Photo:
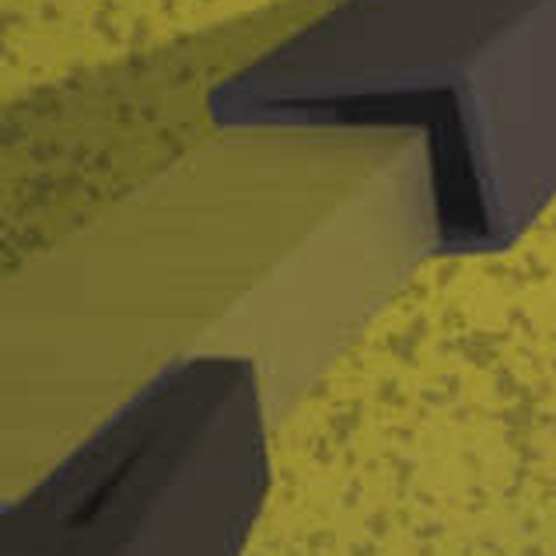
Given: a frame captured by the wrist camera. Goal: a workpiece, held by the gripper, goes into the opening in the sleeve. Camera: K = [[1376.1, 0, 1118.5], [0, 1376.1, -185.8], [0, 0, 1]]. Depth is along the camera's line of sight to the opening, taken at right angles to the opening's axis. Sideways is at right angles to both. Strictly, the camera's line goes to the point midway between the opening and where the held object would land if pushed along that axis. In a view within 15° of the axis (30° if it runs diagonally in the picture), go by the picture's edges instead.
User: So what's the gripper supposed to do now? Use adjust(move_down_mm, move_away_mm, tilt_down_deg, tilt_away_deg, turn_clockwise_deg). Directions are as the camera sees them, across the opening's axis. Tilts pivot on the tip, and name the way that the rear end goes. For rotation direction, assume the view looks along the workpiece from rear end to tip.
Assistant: adjust(0.7, 0.5, -1, 2, -6)
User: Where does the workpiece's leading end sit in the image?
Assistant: (332, 186)
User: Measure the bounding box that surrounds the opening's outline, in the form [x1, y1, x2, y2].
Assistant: [226, 86, 491, 255]
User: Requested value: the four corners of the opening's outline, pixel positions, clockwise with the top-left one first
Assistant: (226, 106), (453, 86), (491, 237), (270, 255)
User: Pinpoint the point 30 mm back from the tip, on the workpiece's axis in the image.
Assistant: (79, 411)
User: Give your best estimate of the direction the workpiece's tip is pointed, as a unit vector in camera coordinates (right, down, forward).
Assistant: [0.00, -0.23, 0.97]
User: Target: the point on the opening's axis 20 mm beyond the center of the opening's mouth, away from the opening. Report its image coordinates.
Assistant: (209, 304)
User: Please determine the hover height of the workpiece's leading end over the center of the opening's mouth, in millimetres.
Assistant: 4 mm
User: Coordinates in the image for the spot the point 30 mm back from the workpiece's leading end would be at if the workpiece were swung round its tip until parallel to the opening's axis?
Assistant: (63, 419)
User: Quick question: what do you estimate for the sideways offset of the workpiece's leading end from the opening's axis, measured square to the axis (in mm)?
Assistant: 1 mm
